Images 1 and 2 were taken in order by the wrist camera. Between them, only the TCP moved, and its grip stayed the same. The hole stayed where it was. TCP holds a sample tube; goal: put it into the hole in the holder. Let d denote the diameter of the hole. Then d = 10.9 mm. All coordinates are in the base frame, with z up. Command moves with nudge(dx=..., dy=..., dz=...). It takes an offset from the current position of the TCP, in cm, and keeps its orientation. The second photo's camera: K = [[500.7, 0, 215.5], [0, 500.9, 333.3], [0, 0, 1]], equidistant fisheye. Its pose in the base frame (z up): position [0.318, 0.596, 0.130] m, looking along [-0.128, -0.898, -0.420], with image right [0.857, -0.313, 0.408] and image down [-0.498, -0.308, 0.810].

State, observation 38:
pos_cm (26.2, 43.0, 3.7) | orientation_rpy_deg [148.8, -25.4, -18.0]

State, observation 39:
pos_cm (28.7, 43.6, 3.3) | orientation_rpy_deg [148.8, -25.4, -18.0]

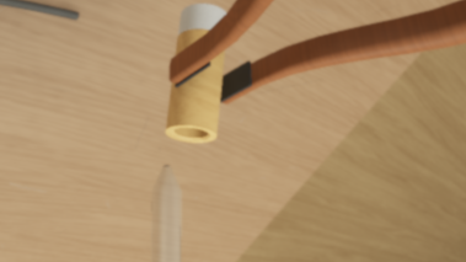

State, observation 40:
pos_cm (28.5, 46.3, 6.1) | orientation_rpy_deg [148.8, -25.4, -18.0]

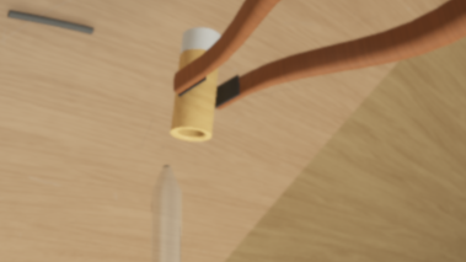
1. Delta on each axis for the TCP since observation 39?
(-0.2, 2.7, 2.8)
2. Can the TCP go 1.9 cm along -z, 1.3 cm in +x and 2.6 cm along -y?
nudge(dx=1.3, dy=-2.6, dz=-1.9)
